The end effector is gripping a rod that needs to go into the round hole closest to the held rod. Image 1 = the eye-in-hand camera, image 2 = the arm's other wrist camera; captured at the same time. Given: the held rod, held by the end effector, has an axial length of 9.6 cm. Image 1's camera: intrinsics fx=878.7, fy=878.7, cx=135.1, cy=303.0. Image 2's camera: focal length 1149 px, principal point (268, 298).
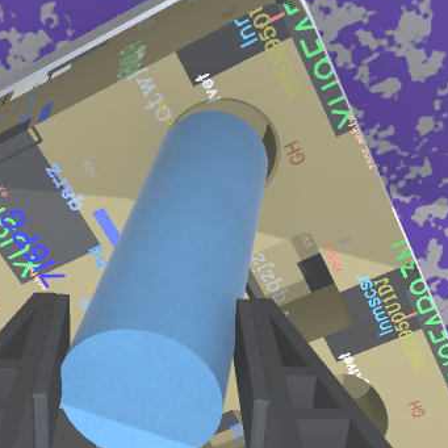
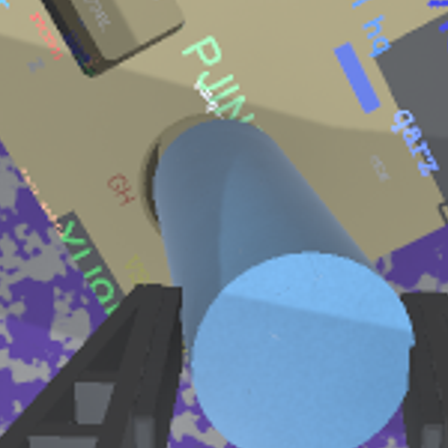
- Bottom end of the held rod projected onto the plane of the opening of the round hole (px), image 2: (224, 184)
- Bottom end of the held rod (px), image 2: (223, 188)
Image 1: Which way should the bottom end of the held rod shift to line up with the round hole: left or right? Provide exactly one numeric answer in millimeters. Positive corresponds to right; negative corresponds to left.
2.4
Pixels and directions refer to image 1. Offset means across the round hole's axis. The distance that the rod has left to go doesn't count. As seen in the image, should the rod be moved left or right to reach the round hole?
Right
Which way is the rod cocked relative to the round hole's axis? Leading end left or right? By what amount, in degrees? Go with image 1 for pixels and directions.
Right, 10°
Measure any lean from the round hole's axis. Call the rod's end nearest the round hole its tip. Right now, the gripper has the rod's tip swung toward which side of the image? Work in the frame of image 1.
Right
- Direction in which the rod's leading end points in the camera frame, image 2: [-0.14, -0.31, 0.94]
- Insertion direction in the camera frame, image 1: [0.03, -0.54, 0.84]
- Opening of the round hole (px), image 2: (213, 187)
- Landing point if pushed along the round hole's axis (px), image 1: (211, 157)
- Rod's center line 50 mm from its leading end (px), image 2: (256, 257)
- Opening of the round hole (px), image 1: (220, 155)
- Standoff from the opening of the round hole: 3.6 mm
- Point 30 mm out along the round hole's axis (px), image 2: (201, 227)
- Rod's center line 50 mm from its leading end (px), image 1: (181, 261)
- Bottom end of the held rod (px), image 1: (212, 163)
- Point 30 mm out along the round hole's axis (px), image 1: (227, 206)
